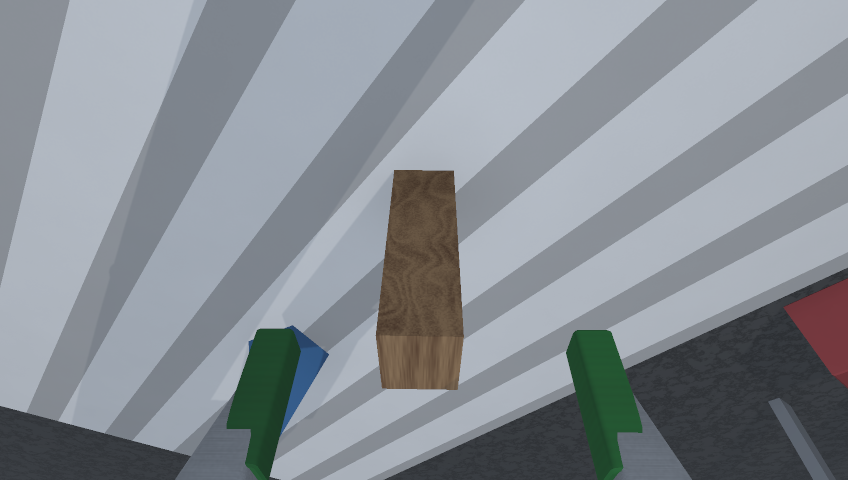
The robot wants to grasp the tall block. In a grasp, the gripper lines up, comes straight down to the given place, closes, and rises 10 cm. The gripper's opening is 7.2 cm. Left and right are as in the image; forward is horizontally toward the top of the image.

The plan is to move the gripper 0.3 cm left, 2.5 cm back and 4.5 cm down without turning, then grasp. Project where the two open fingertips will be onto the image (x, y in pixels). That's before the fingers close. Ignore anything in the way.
(328, 276) and (518, 277)

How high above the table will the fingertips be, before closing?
5.2 cm

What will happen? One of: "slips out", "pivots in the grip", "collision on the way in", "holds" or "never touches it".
holds
